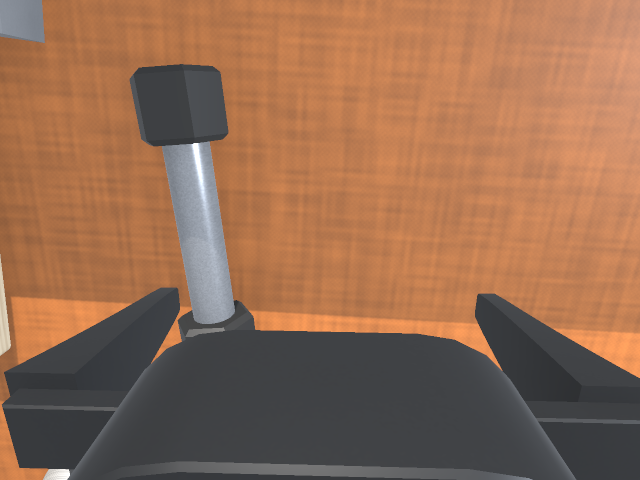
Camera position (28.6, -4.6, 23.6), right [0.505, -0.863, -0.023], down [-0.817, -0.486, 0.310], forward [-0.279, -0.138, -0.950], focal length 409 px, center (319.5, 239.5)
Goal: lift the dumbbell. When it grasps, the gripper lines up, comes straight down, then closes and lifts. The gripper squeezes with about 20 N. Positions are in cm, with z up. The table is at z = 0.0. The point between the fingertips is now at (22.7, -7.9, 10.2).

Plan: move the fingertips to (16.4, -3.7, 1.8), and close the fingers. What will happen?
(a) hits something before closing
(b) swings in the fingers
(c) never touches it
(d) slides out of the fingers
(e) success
b

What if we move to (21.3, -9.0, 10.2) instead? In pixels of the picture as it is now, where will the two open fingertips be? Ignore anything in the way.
(190, 342) and (476, 348)

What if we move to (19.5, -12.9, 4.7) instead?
(275, 343) and (479, 347)
